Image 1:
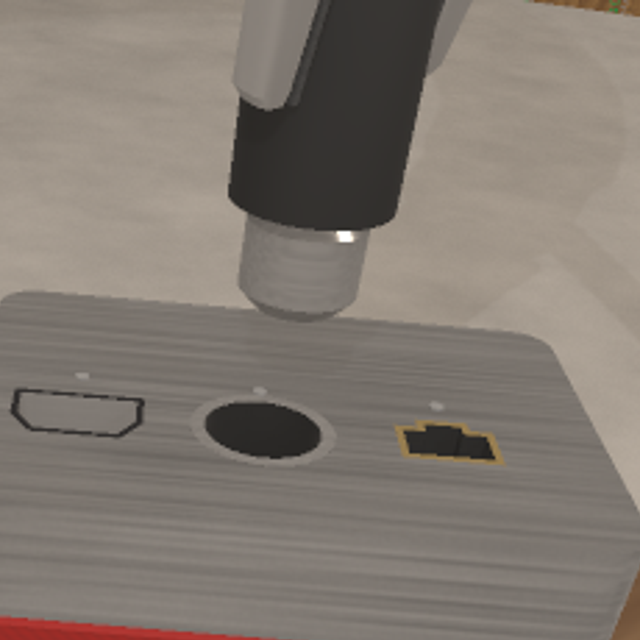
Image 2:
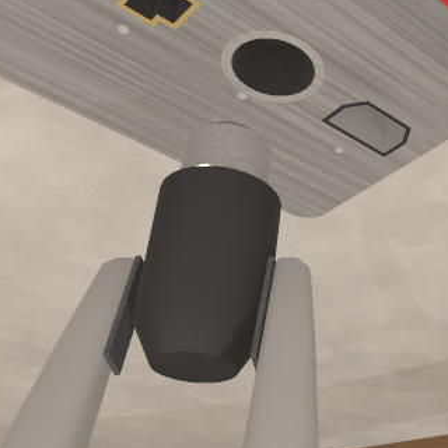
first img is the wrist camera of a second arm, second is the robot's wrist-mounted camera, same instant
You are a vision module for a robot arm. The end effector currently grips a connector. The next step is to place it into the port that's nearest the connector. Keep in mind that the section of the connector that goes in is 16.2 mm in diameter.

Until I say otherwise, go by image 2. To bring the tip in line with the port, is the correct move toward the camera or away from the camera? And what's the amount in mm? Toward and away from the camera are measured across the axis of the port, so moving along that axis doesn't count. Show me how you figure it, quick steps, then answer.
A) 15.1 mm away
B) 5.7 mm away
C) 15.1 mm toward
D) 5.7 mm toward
Image 2: tip at (231, 139), port at (273, 68)
Image 1: tip at (294, 305), port at (263, 429)
Let g be the gap along the axis, d the offset away from image 2's camera, and s the offset to the right in image 2
s ≈ -5.9 mm
In image 2 it looks 14.8 mm out along the axis: 0.74 g + 0.67 d + 0.02 s = 14.8
In image 1 it looks 1.5 mm across the axis (right is positive): -0.58 d - 0.81 s = 1.5
Solving: g = 15.0 mm, d = 5.7 mm
=> D

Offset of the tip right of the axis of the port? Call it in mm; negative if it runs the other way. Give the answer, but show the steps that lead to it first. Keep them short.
Tip at (231, 139), port at (273, 68)
Gap along the axis ≈ 14.9 mm
Pushed straight in, it lands at (240, 81)
Its miss has a component of 30.5 px left
Scale that way ≈ 5.16 px/mm
Offset = 30.5 / 5.16 = 5.9 mm
=> -5.9

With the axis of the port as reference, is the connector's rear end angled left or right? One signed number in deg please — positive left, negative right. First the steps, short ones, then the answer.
Tip at (231, 139)
30 mm back along its center line: (208, 277)
If it were straight, that would be at (208, 277)
The difference has a component of 0.0 px right
At about 5.97 px/mm, that's 0.0 / 5.97 = 0.0 mm
Its rear end leans asin(0.0 / 30) = 0° that way
=> 0

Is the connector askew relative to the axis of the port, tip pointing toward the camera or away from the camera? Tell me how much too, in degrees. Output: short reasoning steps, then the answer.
If it were straight, the connector would be seen about 53° from end-on
It's seen about 53° from end-on
Its rear end leans 53 - 53 = 0°
=> 0 degrees
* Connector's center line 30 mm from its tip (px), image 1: (334, 66)
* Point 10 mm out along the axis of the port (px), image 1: (273, 362)
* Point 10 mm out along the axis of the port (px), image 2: (268, 107)
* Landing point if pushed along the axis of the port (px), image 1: (277, 404)
